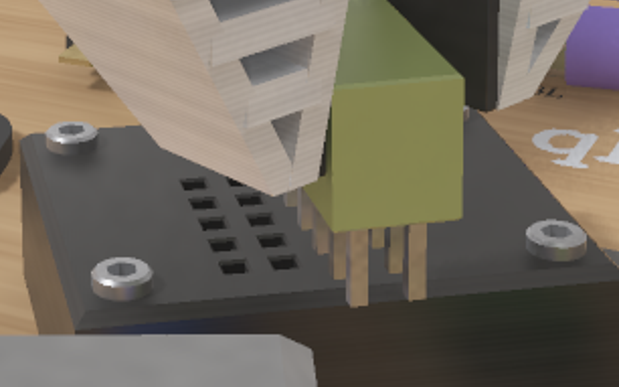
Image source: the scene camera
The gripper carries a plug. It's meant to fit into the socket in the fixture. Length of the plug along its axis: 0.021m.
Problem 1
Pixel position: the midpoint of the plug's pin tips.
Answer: (350, 247)

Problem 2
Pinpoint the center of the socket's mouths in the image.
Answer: (238, 221)

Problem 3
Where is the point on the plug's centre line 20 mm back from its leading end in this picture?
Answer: (350, 35)

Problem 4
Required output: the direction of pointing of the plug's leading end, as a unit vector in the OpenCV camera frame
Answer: [0.02, 0.98, 0.22]

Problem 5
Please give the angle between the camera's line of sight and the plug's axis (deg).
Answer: 64.4°

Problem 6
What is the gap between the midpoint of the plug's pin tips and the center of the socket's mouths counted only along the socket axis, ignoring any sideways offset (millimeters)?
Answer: 10.5 mm

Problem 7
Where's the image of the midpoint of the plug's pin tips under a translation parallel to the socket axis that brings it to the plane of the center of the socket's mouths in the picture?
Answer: (349, 353)

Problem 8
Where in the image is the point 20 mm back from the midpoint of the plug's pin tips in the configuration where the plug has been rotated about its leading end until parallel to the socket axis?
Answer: (352, 35)

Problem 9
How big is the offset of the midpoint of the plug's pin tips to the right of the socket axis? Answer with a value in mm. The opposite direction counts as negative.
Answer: +10.8

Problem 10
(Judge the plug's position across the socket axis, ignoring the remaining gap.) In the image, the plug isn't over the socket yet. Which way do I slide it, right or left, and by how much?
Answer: Left, 10.8 mm

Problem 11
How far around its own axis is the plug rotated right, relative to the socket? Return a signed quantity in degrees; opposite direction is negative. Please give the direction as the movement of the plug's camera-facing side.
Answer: +1.4

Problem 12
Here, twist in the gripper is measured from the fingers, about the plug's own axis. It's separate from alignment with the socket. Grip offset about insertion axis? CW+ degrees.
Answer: +29.5°

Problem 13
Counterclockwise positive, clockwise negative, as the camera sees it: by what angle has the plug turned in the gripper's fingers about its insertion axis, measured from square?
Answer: -29.5°

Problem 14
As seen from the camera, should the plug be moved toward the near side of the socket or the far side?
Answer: far

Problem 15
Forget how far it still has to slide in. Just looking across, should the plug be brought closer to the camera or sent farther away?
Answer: farther away

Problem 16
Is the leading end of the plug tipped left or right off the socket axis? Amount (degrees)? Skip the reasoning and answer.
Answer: right, 0.4°

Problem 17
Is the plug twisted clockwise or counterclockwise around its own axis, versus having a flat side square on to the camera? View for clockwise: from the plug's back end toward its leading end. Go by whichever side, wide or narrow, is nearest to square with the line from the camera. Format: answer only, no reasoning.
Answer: counterclockwise

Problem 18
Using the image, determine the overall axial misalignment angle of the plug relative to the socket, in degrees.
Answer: 0.4°
